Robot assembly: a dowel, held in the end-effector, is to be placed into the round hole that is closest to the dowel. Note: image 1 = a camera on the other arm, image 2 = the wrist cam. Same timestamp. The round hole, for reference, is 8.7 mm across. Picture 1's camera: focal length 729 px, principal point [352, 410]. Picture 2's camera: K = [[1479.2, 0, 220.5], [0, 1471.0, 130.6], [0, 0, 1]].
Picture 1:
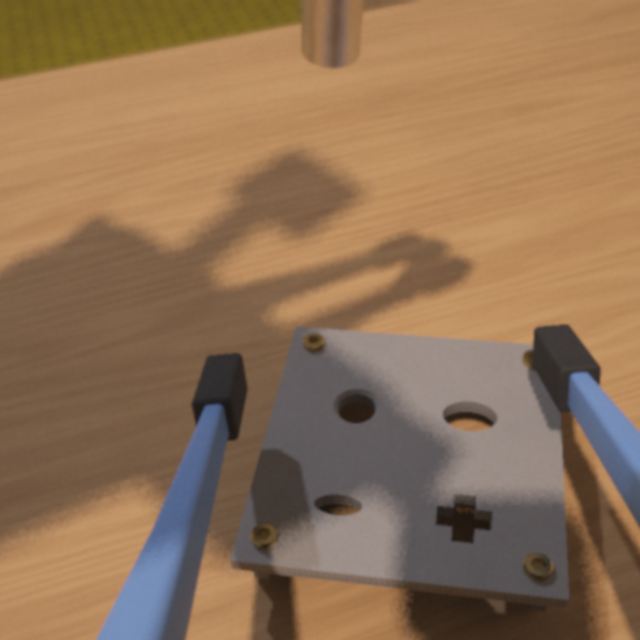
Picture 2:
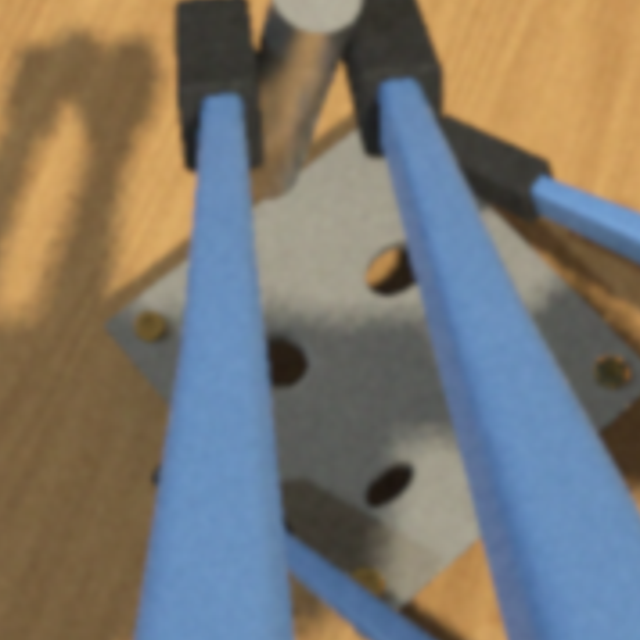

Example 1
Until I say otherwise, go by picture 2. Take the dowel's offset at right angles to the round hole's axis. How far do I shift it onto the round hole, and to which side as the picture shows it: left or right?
1.5 mm to the right
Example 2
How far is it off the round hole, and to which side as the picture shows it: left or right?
1.5 mm to the left
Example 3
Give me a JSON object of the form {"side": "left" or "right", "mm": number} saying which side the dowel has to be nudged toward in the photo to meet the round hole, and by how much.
{"side": "right", "mm": 1.5}
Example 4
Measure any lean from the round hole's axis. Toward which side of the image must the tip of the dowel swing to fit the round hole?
Right
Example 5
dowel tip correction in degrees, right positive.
8
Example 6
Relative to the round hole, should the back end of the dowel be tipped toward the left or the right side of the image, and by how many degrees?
Toward the left side, 8 degrees
